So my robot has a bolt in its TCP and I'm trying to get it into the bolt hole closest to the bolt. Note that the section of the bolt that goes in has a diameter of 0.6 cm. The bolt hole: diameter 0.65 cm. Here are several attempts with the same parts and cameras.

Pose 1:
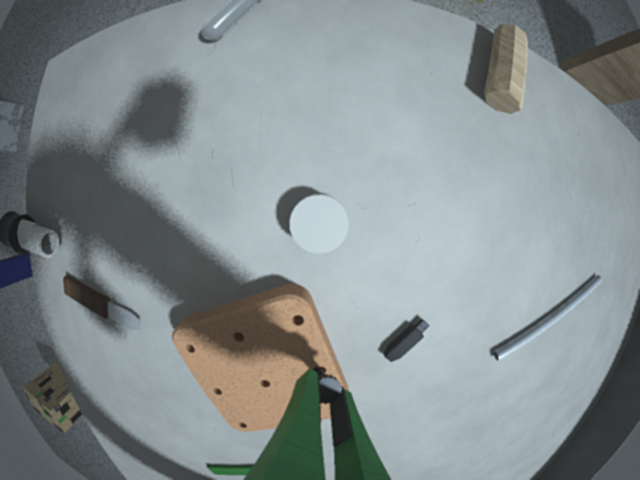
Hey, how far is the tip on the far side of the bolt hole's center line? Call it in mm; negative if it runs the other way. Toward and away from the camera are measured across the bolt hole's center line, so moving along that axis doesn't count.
-2

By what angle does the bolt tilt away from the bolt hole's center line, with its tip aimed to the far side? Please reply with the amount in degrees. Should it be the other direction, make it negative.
19
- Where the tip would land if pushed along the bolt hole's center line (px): (317, 368)

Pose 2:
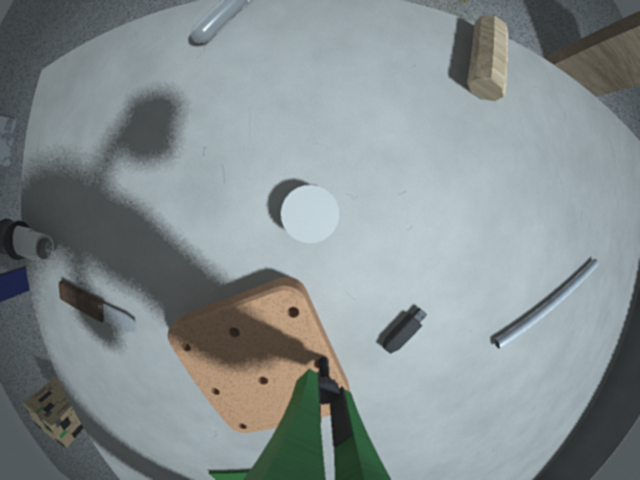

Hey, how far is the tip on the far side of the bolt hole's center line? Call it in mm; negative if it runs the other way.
-3

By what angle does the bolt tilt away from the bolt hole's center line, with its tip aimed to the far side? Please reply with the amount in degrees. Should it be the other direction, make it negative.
0
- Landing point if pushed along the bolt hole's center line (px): (323, 359)

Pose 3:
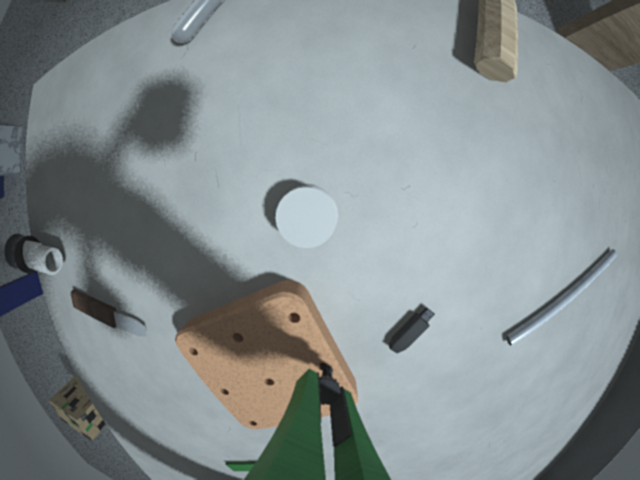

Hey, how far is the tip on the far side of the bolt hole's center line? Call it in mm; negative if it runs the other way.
1

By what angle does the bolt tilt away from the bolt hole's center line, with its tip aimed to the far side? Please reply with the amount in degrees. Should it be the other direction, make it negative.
18
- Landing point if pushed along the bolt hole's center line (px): (327, 368)

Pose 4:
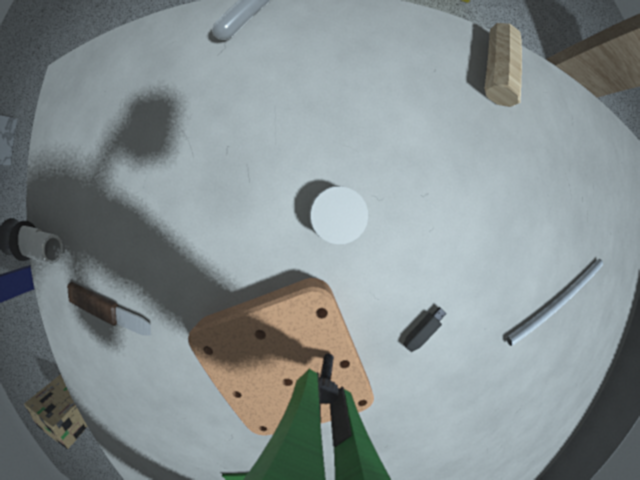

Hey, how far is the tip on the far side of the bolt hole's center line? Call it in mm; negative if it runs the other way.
-8

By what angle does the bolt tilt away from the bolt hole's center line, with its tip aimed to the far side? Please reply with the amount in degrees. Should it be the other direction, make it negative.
-5
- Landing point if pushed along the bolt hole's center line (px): (328, 355)

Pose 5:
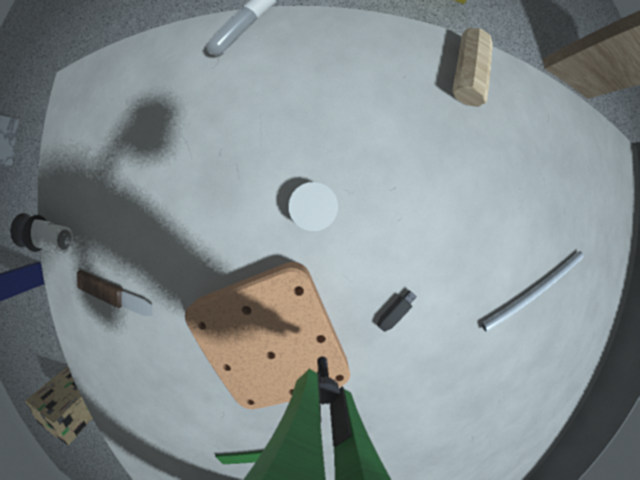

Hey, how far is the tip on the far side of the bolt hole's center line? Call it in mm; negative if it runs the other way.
0

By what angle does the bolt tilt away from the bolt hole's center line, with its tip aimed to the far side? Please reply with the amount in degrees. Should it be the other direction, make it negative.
0
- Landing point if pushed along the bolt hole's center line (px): (320, 339)

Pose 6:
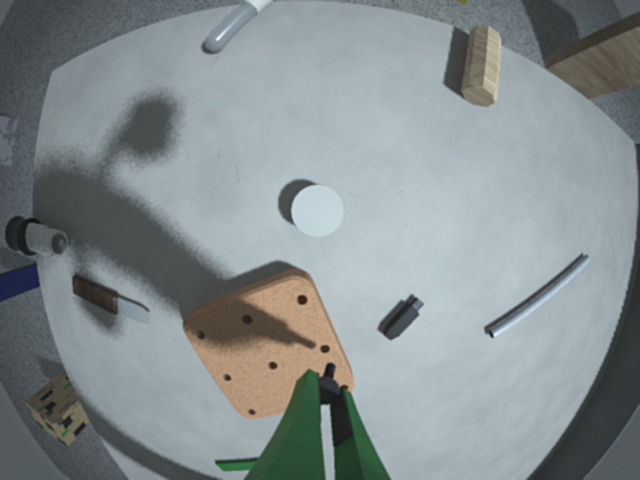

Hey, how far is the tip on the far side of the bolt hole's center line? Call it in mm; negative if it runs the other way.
2

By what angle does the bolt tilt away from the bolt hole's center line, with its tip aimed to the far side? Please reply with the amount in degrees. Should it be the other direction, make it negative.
10
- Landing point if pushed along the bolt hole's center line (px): (329, 351)

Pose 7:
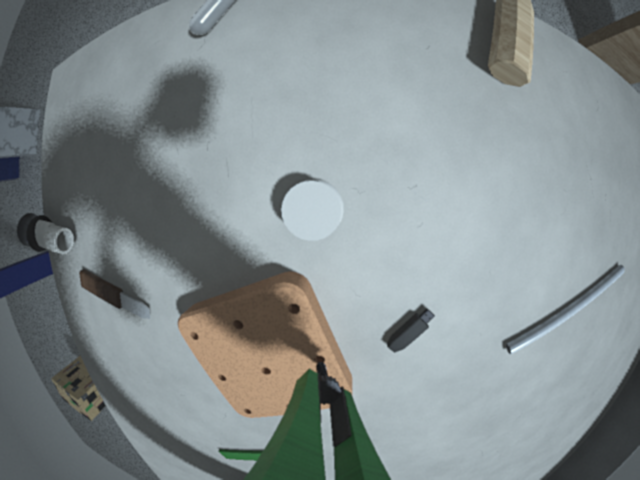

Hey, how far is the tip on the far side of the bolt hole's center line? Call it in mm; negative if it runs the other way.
1

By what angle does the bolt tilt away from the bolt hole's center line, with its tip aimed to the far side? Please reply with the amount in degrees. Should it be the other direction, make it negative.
16
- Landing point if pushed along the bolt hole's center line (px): (321, 361)

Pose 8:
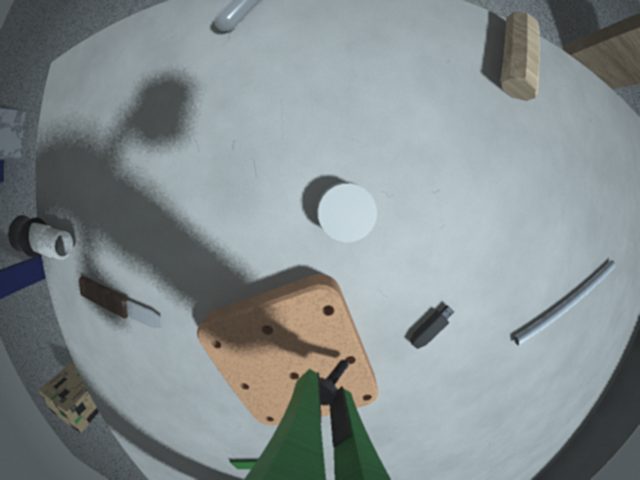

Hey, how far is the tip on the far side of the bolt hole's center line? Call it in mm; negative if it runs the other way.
-3

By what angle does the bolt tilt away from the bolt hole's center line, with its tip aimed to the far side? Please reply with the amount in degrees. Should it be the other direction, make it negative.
7
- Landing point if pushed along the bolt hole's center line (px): (343, 356)
